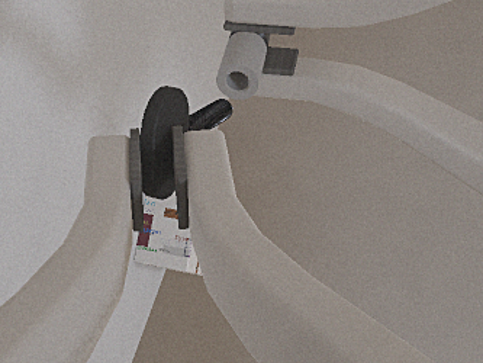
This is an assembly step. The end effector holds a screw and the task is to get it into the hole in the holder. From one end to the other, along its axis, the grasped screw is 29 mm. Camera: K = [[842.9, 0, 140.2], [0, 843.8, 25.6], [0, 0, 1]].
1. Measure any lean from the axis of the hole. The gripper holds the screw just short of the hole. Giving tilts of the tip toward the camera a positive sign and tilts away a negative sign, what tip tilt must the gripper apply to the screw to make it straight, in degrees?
+16°
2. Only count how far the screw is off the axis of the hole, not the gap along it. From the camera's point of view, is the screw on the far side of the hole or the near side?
The near side
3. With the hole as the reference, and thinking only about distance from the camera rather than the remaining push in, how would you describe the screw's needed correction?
Further from the camera
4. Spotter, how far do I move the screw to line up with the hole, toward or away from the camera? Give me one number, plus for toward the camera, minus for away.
-3.6 mm
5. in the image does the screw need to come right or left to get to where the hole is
right
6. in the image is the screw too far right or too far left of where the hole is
too far left
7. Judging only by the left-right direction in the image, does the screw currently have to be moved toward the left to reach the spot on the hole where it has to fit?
No
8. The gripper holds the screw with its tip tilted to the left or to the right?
The tip is tilted to the right.
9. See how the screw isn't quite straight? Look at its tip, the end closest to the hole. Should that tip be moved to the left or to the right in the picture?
Left
